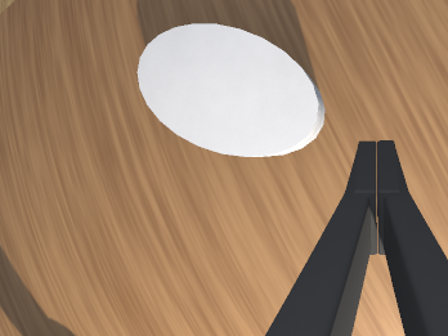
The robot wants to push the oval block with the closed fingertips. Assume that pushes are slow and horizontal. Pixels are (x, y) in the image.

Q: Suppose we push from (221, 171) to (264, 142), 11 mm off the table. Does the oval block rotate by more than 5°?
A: Yes.
